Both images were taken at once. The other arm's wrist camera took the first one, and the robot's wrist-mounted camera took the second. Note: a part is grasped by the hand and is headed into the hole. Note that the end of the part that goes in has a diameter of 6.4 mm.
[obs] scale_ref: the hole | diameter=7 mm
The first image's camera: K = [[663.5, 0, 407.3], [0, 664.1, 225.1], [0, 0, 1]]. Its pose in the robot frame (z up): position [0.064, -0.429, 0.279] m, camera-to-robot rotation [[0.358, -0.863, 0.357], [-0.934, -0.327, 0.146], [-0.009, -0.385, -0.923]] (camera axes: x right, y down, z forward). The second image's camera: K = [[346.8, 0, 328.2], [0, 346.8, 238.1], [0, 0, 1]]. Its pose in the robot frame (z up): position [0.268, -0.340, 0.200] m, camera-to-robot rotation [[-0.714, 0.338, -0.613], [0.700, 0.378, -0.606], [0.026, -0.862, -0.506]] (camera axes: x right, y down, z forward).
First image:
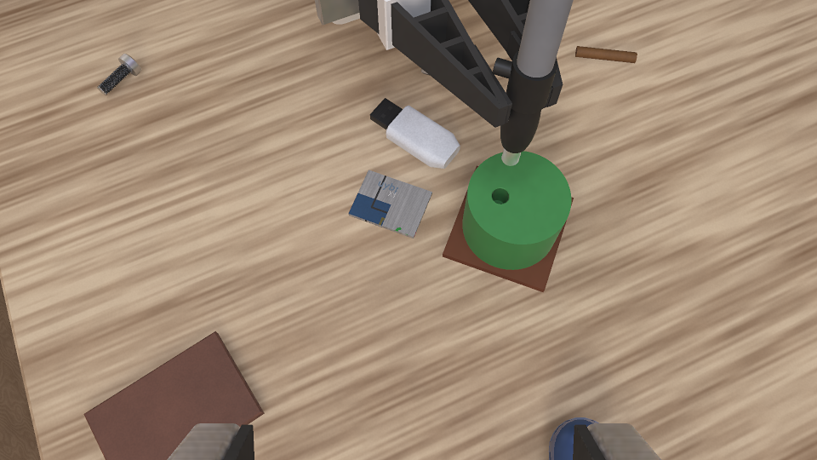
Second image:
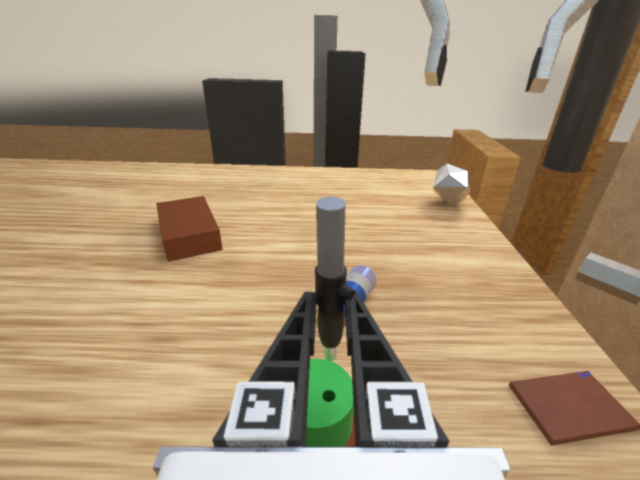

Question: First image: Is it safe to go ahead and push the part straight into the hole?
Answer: Not yet. Tilt the part's tail end 3° closer to the camera, pivoting on its tip. Then push it straight in.
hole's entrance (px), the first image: [500, 195]
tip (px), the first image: [509, 160]
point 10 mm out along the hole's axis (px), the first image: [503, 184]
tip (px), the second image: [330, 357]
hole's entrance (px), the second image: [328, 395]
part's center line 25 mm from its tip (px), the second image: [330, 320]
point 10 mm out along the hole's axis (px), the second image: [329, 383]
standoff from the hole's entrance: 30 mm
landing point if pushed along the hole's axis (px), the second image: [328, 396]
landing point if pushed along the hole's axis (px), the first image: [500, 195]
